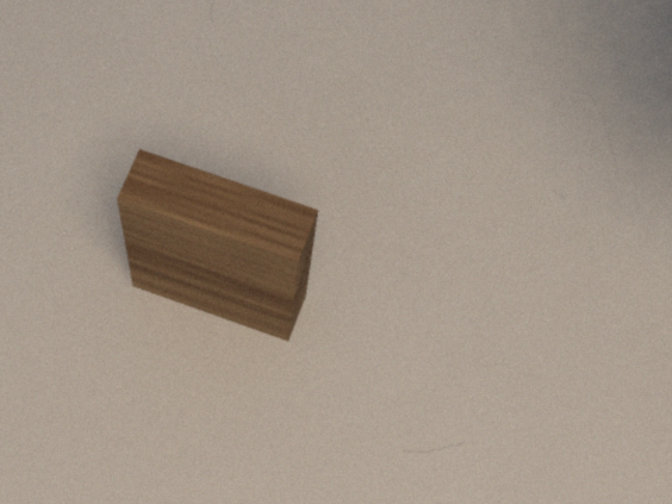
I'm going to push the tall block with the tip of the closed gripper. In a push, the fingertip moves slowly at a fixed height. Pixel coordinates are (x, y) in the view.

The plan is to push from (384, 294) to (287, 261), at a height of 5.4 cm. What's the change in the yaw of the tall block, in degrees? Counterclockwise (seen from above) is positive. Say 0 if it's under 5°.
0

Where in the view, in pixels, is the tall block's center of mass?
(218, 250)

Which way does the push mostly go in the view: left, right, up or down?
left
